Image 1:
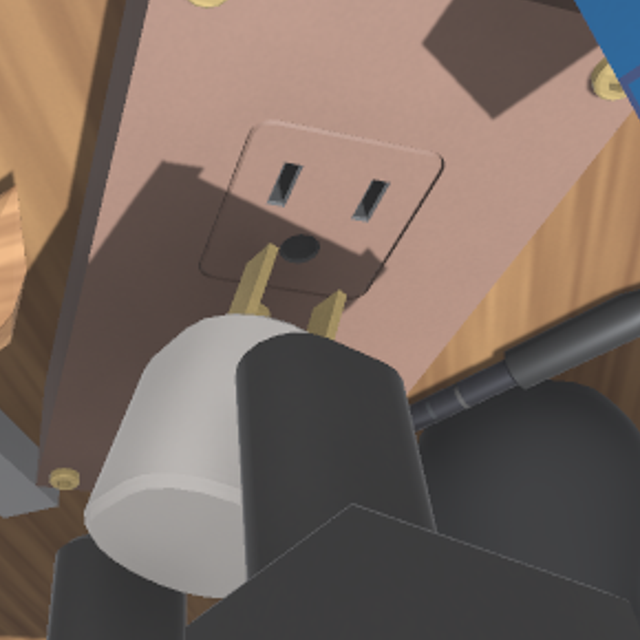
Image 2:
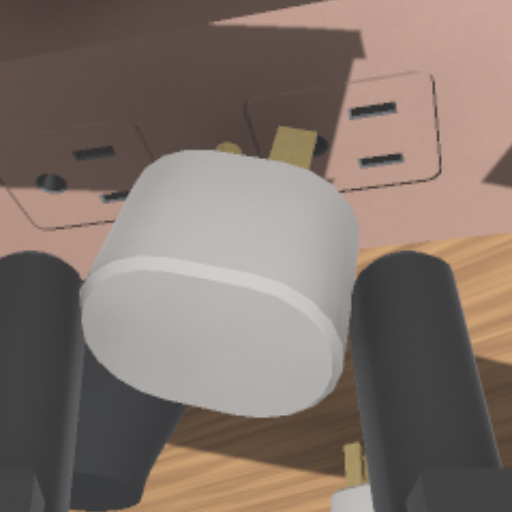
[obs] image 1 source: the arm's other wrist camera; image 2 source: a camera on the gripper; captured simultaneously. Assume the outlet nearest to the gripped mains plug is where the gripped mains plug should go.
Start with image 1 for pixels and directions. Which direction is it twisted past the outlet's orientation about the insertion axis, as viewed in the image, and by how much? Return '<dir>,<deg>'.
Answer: clockwise,16

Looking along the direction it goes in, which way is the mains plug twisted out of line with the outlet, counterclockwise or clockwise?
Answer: It's twisted 16° clockwise out of line.

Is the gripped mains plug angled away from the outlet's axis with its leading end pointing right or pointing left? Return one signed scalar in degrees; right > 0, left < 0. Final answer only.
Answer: 19

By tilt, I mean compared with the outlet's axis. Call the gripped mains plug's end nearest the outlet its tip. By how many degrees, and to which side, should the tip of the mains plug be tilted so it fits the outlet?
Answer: 19° to the left

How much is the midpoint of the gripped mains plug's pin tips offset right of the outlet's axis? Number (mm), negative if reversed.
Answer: -6.8

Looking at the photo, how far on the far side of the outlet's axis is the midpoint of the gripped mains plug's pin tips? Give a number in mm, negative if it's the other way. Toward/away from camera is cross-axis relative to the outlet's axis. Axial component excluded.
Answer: 12.0

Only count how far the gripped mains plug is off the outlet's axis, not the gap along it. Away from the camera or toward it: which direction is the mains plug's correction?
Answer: Toward the camera.
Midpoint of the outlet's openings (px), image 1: (314, 220)
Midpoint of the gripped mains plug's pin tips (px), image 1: (277, 292)
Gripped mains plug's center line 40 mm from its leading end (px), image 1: (201, 519)
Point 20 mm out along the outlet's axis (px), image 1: (331, 327)
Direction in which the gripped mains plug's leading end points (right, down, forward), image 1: [0.31, -0.78, 0.54]
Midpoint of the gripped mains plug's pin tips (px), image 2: (263, 158)
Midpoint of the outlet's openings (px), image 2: (345, 141)
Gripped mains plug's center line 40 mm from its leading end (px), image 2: (210, 324)
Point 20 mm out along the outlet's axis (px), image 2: (353, 240)
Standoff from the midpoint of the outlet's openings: 1.9 mm
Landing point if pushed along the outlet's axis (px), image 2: (263, 149)
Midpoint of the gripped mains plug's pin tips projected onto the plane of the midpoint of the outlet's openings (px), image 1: (276, 283)
